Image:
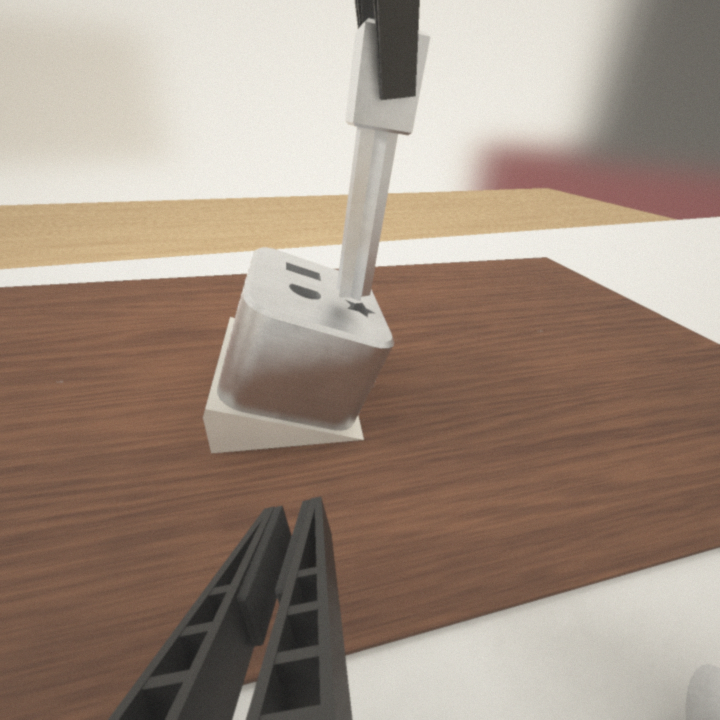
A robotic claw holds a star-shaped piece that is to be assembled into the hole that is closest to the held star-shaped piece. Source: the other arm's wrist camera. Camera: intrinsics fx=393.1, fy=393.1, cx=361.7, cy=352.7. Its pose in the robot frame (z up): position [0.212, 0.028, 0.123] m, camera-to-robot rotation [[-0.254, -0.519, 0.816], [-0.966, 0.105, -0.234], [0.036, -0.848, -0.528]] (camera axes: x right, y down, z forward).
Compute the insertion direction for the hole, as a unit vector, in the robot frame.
[0.03, 0.35, -0.94]
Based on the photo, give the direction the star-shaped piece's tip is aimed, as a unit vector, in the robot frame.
[0.01, 0.12, -0.99]
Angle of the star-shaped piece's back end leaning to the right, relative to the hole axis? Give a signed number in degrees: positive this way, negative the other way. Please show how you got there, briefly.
Tip at (352,293)
50 mm back along its center line: (371,167)
If it were straight, that would be at (401,176)
The difference has a component of 31.3 px to the left
At about 2.72 px/mm, that's 31.3 / 2.72 = 11.5 mm
Its back end leans asin(11.5 / 50) = 13° that way, so its tip points to the right
So: -13
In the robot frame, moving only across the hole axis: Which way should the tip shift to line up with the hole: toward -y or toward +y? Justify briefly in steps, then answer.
Move to the right ≈ 5.5 mm, along [-0.38, -0.86, -0.34]
Move further from the camera ≈ 1.4 mm, along [0.92, -0.37, -0.10]
y: 5.5 × -0.86 + 1.4 × -0.37 = -5.2 mm
So: -y
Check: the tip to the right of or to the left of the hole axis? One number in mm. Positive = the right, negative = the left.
-5.5
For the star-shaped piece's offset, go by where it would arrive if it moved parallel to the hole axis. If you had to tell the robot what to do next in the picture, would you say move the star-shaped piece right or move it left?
I'd say move it right.
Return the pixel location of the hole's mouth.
(359,308)
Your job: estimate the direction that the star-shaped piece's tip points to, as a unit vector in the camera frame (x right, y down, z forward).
[-0.15, 0.85, 0.50]
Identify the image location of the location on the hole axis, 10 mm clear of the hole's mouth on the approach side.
(368,288)
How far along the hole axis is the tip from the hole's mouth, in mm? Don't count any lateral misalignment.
5.1 mm
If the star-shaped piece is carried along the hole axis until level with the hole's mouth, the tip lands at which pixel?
(347,304)
